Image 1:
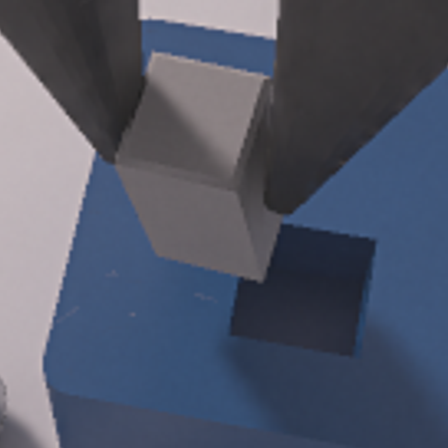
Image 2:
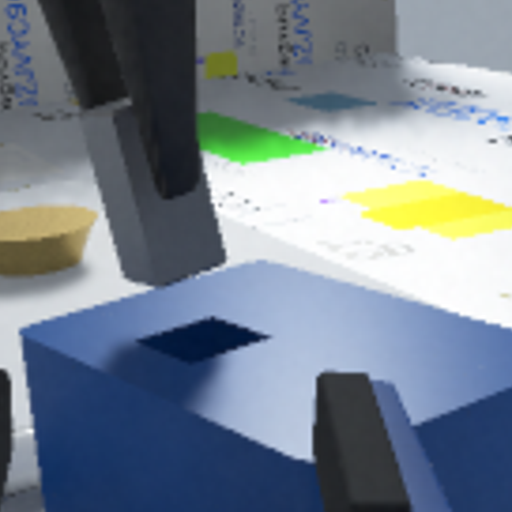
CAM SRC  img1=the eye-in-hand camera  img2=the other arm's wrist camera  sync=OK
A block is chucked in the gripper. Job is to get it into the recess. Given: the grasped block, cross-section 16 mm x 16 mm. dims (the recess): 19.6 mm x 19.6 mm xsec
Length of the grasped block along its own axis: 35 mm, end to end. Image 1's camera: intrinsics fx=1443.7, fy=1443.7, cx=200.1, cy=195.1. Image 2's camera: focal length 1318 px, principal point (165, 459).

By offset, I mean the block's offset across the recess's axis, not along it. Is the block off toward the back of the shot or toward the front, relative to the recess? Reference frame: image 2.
Toward the back
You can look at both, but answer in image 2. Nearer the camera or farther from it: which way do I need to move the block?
Nearer the camera.
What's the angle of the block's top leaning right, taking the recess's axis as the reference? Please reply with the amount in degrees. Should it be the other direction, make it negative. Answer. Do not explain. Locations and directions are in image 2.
-10
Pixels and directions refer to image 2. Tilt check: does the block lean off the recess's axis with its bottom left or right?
right
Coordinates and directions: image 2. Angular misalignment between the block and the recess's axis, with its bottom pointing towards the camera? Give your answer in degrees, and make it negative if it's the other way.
3
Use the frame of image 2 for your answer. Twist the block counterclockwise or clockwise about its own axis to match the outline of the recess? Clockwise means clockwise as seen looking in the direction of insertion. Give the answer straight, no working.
counterclockwise
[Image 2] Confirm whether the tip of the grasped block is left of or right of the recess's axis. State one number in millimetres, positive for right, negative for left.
-4.2
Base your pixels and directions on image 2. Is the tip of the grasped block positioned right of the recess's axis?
no
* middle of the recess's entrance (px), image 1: (303, 286)
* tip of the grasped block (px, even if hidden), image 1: (226, 220)
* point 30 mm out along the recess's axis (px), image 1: (322, 193)
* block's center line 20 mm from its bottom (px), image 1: (208, 165)
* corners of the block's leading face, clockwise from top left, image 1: (194, 166), (286, 187), (259, 276), (165, 253)
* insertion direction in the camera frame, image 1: [-0.02, 0.46, 0.89]
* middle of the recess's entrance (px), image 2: (202, 339)
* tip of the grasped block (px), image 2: (175, 273)
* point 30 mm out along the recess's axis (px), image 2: (190, 186)
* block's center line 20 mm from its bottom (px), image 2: (150, 176)
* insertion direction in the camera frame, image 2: [0.09, 0.91, 0.41]
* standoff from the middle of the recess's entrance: 9.9 mm
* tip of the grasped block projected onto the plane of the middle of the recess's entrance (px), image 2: (179, 320)
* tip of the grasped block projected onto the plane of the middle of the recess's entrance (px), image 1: (224, 249)
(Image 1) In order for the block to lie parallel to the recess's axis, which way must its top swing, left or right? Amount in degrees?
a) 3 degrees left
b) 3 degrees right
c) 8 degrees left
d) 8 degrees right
d
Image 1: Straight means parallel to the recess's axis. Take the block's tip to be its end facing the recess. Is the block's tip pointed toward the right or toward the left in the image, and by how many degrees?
Toward the right, 8°
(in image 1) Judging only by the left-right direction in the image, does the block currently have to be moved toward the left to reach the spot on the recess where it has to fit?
No
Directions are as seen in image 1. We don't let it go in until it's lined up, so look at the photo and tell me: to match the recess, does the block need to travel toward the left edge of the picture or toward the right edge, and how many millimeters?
Toward the right edge, 12.6 mm
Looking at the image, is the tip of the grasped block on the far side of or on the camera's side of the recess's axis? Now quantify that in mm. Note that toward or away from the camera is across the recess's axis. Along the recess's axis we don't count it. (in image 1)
4.1 mm to the far side
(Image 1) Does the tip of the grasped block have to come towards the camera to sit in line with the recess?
yes
